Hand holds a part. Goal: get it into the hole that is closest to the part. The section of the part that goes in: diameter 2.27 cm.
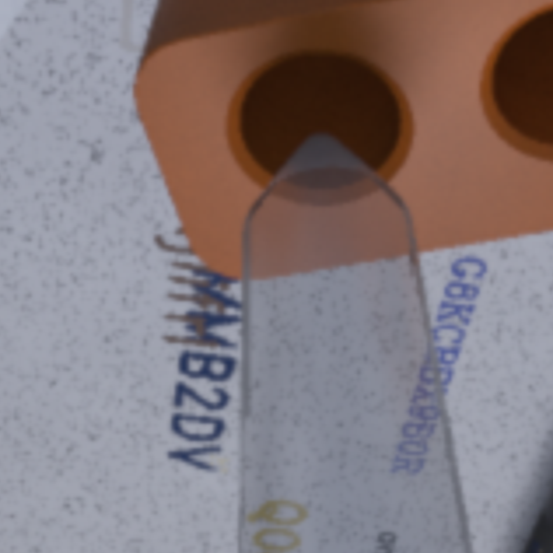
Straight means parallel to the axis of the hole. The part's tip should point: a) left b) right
b

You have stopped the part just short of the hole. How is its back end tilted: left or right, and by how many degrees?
Right, 4°

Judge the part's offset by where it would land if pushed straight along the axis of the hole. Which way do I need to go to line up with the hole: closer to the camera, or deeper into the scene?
Closer to the camera.

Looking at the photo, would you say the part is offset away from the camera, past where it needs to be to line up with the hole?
Yes
